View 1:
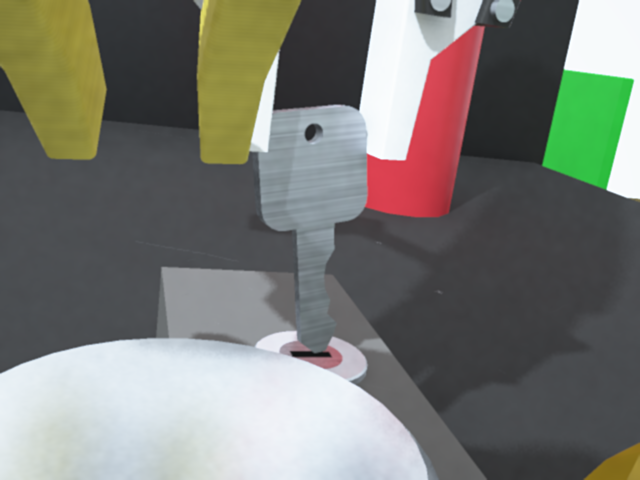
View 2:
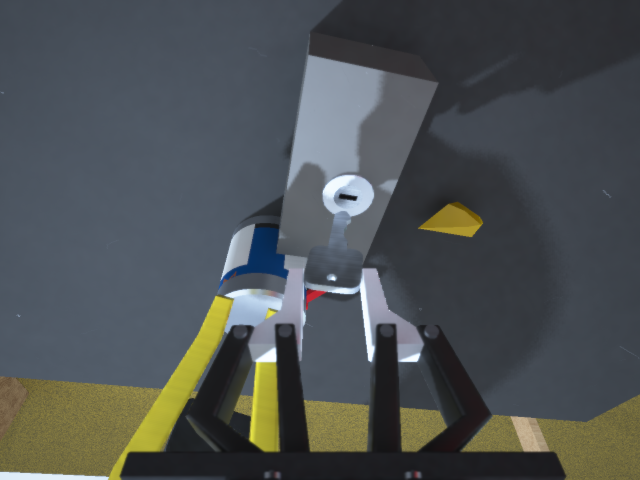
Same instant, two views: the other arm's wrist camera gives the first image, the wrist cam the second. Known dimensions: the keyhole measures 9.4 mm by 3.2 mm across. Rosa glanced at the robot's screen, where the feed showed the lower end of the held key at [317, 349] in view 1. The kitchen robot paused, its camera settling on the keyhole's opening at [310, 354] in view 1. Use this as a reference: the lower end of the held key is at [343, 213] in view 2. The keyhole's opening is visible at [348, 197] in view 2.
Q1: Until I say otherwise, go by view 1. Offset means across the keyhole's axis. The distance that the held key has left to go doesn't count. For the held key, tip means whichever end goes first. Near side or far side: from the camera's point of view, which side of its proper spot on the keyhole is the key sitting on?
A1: Near side
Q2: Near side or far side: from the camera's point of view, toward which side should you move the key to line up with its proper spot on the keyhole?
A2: Far side
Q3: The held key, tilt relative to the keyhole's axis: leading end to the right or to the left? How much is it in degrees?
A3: Right, 9°
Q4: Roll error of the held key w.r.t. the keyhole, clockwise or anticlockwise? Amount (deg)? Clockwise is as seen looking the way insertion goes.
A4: Anticlockwise, 11°
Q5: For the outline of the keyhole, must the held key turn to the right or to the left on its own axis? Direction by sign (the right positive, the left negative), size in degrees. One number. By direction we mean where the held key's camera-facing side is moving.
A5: -11
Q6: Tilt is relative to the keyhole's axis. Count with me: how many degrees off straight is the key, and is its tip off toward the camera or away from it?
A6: 2 degrees, away from the camera.
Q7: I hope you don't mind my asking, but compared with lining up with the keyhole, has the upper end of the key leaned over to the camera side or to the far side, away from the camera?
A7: Camera side
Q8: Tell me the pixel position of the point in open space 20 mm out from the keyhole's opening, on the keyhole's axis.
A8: [322, 271]
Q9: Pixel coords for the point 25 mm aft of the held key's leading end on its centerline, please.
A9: [314, 239]
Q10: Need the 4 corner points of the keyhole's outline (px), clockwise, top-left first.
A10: [289, 351], [328, 351], [332, 357], [292, 357]
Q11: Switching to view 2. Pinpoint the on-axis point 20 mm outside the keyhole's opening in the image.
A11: [350, 223]
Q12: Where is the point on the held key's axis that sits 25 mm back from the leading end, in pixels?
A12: [338, 245]
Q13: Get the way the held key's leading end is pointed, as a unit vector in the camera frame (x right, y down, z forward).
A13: [0.16, -0.64, 0.75]
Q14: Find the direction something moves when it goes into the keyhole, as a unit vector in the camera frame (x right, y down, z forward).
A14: [0.00, -0.68, 0.73]
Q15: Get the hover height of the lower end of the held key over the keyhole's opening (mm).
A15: 4.5 mm
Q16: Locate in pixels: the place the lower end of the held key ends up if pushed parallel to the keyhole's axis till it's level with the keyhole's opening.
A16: [343, 207]
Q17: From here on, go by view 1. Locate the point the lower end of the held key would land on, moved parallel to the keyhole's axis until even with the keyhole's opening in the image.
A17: [315, 368]
